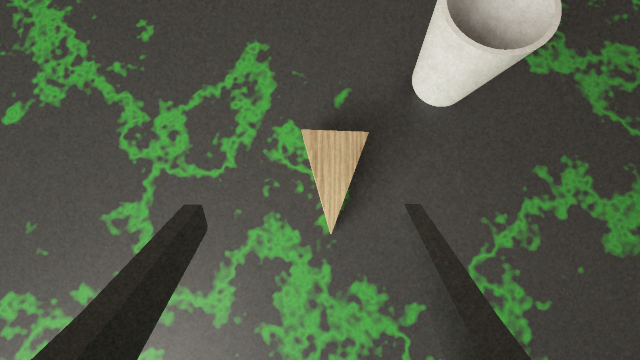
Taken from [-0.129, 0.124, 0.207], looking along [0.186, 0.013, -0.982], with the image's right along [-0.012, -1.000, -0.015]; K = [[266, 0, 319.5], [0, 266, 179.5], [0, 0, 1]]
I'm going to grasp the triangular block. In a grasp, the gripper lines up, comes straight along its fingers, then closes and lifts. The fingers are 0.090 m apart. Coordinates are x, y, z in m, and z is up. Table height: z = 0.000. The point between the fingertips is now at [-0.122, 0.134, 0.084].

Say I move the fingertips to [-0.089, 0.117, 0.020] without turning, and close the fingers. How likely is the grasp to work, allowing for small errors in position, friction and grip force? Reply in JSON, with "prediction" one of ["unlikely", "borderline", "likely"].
{"prediction": "borderline"}

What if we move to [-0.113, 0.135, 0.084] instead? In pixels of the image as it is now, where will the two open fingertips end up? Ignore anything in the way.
[205, 196] and [398, 195]

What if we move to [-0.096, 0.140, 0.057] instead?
[218, 172] and [374, 171]

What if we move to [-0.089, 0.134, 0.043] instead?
[236, 165] and [378, 165]

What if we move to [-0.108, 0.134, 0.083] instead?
[207, 185] and [398, 184]
